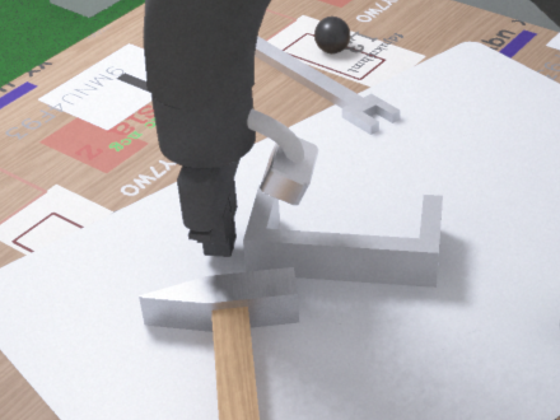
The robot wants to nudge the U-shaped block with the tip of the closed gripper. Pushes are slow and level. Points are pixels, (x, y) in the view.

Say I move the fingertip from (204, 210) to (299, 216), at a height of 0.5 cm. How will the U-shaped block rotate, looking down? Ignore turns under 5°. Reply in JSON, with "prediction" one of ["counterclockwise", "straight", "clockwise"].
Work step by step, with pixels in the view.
In the view, it goes mostly right.
The center of mass is at (343, 244). Projected to the push's height, it's at (343, 257).
The push's line passes above the center of mass.
Pushing right, above the center of mass, turns it clockwise.
Answer: {"prediction": "clockwise"}
